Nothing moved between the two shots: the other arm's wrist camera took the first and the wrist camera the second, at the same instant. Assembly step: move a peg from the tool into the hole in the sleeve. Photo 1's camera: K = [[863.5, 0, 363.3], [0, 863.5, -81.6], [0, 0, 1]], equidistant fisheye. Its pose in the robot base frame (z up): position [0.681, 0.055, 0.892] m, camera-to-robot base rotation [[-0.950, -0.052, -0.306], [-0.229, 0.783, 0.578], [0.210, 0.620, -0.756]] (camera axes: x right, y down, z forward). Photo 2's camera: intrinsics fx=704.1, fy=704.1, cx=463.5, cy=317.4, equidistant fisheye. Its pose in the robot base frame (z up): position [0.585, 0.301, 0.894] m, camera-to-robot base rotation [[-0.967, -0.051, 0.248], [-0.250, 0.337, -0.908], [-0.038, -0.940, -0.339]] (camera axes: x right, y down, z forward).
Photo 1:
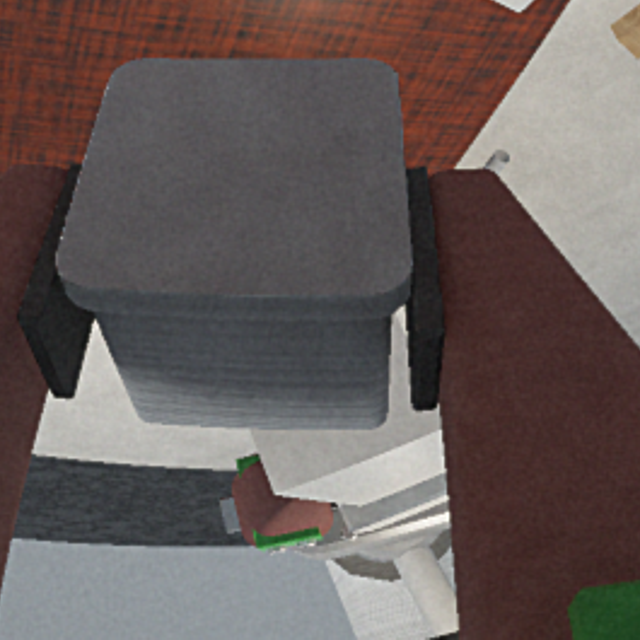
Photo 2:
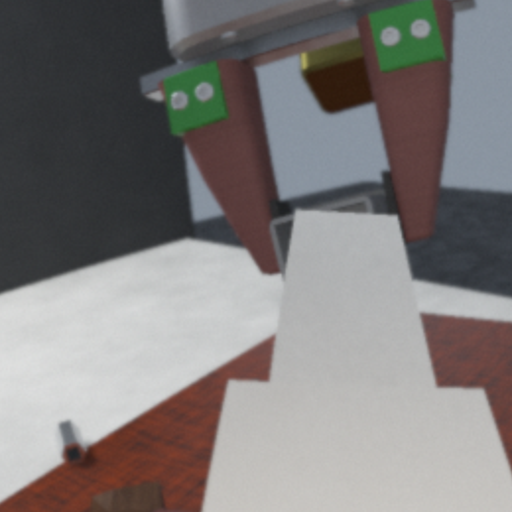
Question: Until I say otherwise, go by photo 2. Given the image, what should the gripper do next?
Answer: Tilt the peg's back end 12.1 deg left and 17.0 deg up in the image, pivoting on its tip. Roll it 19.9 deg counterclockwise, as seen from its back end. Move the peg 6.3 mm left and 1.7 mm down in the image. Then push it straight in.

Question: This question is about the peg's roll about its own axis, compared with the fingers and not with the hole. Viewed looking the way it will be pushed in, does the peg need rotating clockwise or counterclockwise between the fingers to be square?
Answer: counterclockwise
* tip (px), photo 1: (326, 381)
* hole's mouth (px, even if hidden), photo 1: (265, 326)
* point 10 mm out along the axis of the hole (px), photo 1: (272, 367)
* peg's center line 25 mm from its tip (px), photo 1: (355, 406)
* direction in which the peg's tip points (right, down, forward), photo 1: [-0.14, -0.64, -0.76]
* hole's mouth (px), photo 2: (330, 260)
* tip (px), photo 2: (343, 259)
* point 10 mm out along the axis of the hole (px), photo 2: (320, 265)
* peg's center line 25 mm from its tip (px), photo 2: (344, 309)
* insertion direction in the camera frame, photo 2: [0.05, -0.19, 0.98]
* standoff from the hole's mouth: 13.1 mm
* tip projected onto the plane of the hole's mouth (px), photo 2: (354, 253)
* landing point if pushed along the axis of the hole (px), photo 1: (322, 328)
